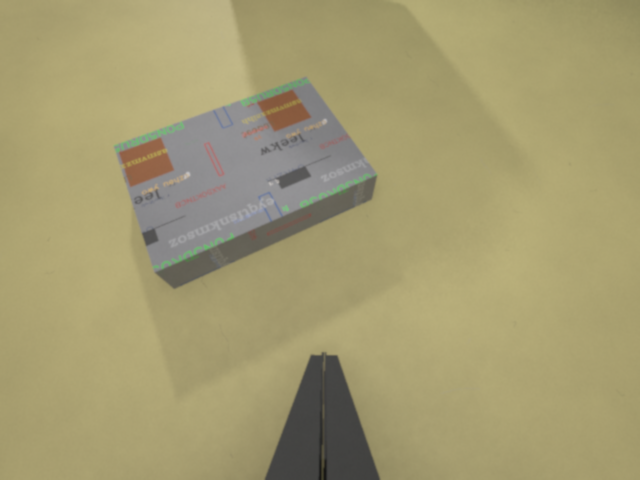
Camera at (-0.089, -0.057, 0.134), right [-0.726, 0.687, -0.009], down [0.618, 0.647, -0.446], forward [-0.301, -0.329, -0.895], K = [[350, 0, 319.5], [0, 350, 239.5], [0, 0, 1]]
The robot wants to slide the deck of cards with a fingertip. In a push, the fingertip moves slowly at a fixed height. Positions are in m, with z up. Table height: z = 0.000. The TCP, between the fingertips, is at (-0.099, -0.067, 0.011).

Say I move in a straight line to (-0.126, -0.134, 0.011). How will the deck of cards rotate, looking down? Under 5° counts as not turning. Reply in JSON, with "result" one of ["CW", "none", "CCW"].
{"result": "none"}
